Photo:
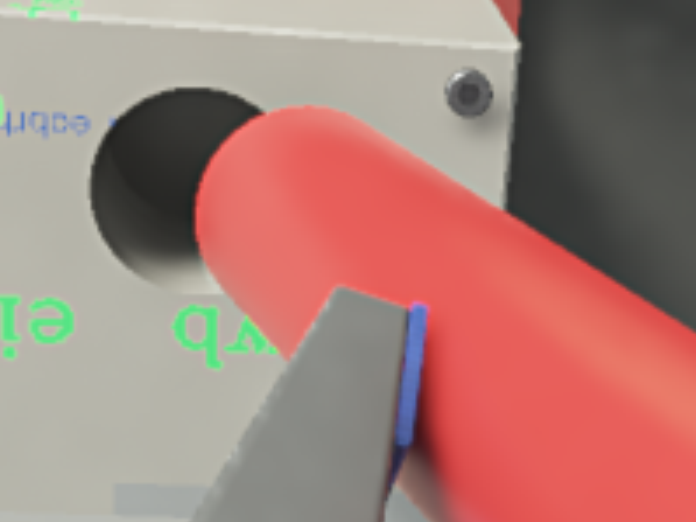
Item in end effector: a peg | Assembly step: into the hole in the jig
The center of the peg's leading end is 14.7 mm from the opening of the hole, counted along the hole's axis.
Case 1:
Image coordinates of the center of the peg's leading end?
(305, 216)
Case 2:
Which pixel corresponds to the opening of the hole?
(197, 193)
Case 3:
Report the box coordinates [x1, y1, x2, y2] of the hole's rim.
[90, 87, 304, 294]
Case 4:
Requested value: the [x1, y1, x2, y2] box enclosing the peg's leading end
[196, 106, 410, 322]
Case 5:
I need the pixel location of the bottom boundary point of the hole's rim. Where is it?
(204, 294)
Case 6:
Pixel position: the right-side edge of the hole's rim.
(304, 189)
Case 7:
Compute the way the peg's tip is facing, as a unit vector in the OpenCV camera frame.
[-0.36, -0.34, 0.87]
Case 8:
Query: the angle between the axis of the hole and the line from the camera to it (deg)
15
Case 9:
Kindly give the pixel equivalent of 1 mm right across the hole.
9.0
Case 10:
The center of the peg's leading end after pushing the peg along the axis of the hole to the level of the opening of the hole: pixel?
(301, 182)
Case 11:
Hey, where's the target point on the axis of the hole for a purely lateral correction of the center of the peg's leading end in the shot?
(195, 228)
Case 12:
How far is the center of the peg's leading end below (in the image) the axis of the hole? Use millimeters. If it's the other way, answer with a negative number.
-0.8
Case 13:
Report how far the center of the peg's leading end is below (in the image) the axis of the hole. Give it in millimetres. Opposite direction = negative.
-0.8
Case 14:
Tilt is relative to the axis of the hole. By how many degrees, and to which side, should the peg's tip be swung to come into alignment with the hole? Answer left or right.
13 degrees, right
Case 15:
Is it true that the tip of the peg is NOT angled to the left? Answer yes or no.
no
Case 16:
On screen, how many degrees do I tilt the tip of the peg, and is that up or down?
2°, up
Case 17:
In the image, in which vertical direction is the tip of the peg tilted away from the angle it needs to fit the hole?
Down
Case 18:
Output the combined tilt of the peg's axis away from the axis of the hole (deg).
13
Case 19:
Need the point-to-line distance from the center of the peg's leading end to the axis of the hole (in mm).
11.7
